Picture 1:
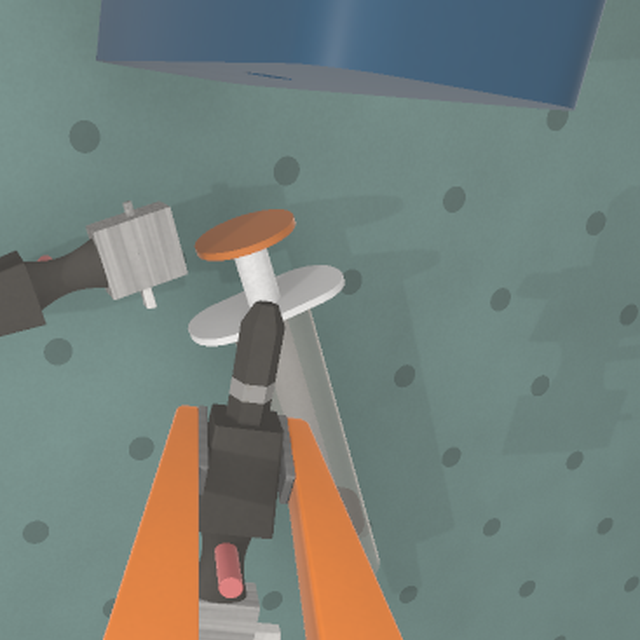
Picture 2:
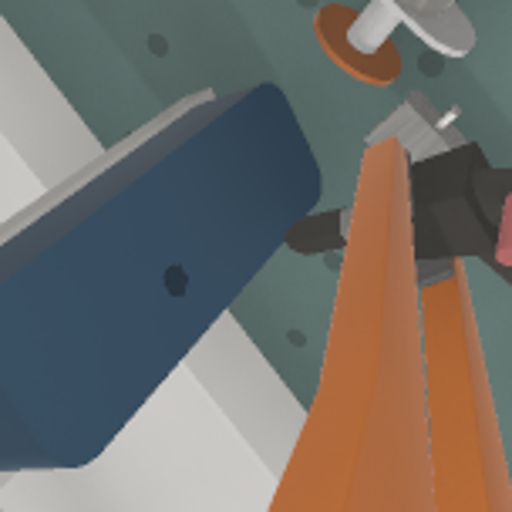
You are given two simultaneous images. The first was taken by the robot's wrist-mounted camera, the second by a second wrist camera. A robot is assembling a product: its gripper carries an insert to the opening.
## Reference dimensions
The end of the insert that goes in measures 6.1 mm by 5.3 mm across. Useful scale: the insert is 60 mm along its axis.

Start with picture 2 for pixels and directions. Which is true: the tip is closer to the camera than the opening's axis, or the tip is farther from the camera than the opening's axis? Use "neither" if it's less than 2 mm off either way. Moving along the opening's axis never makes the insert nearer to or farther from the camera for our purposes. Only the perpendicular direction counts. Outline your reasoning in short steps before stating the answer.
Picture 2: tip at (290, 239), opening at (176, 279)
Picture 1: tip at (266, 303), opening at (268, 76)
Let g be the gap along the axis, d the offset away from picture 2's camera, and s the offset downward in picture 2
s ≈ -2.7 mm
In picture 2 it looks 17.5 mm out along the axis: 0.72 g + 0.69 d + 0.01 s = 17.5
In picture 1 it looks 27.7 mm out along the axis: 1.0 g + 0.03 d - 0.03 s = 27.7
Solving: g = 27.7 mm, d = -3.5 mm
So: Closer
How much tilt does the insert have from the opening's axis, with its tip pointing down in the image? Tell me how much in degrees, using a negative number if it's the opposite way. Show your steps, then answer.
Tip at (290, 239)
30 mm back along its center line: (470, 200)
If it were straight, that would be at (470, 200)
The difference has a component of 0.0 px up in the image
At about 7.51 px/mm, that's 0.0 / 7.51 = 0.0 mm
Its back end leans asin(0.0 / 30) = 0° that way
So: 0
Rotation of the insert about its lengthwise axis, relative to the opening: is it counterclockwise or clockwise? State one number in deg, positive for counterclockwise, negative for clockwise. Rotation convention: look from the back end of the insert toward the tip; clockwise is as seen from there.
+17
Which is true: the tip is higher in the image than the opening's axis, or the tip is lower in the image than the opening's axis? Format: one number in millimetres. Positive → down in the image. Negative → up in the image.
-2.7
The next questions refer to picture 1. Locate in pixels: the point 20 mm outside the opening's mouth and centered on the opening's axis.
(242, 240)
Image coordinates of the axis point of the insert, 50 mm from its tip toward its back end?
(212, 616)
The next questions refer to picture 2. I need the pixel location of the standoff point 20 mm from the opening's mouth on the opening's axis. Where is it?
(268, 261)
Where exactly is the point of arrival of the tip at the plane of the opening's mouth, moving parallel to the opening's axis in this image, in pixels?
(158, 267)
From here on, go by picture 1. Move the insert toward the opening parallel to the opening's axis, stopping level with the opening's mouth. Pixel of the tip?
(305, 81)
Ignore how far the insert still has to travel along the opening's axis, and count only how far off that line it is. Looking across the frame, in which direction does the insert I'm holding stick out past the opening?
To the right.
